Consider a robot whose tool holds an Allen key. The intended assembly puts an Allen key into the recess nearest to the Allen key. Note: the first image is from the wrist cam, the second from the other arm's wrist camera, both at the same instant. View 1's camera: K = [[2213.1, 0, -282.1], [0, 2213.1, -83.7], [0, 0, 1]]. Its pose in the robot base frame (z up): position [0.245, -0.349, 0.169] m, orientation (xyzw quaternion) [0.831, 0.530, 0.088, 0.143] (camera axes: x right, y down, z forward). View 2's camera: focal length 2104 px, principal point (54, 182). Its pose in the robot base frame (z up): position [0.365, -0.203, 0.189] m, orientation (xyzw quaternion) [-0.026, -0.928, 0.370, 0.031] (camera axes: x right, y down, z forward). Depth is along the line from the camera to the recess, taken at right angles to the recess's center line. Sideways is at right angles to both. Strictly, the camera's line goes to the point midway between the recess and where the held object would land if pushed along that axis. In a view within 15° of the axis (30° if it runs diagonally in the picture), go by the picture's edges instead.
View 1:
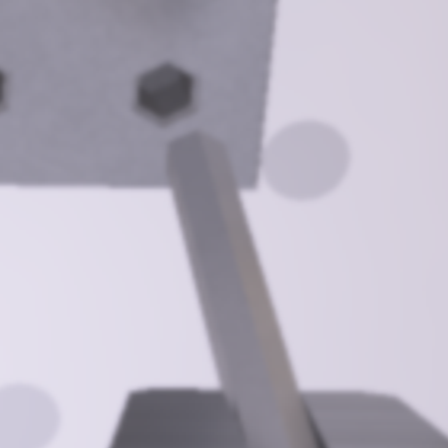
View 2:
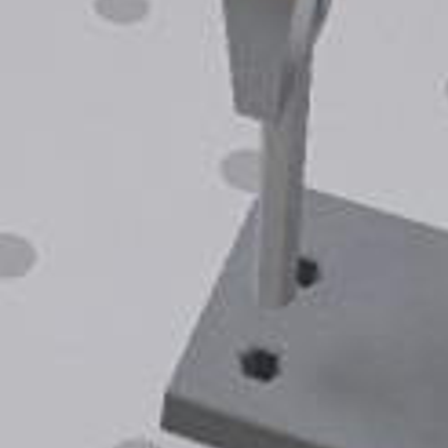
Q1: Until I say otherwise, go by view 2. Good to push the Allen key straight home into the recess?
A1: Not yet. Swing the Allen key's rear end 4 degrees right and 4 degrees towards the camera, pivoting on its tip. Then slide it straight in.
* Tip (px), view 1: (194, 154)
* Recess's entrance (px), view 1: (166, 93)
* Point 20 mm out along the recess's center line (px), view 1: (218, 207)
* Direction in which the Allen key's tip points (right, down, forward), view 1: [0.05, -0.41, 0.91]
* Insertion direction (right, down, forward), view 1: [0.01, -0.33, 0.94]
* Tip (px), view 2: (273, 296)
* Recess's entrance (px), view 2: (262, 362)
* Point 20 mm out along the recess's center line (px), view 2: (283, 242)
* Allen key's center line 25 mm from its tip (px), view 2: (284, 118)
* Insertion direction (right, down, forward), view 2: [-0.04, 0.69, 0.72]
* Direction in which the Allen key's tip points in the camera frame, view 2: [0.03, 0.74, 0.67]
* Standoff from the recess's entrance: 11.3 mm
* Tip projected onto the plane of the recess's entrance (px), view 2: (262, 362)
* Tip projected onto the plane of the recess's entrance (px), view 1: (166, 93)
